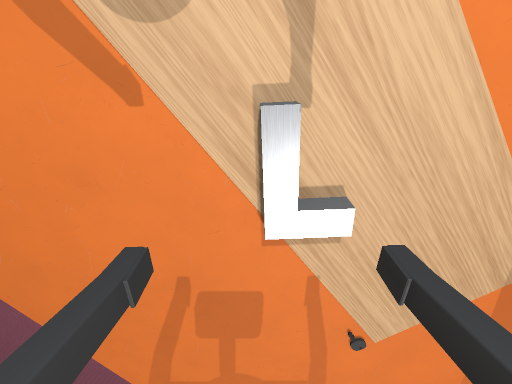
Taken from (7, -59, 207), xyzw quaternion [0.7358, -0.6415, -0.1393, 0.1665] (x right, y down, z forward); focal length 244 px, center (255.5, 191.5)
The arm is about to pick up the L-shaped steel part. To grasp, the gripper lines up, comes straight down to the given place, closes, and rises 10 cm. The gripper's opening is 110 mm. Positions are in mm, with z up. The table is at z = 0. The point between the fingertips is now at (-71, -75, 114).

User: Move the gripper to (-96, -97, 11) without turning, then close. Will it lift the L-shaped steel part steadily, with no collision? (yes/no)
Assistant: no
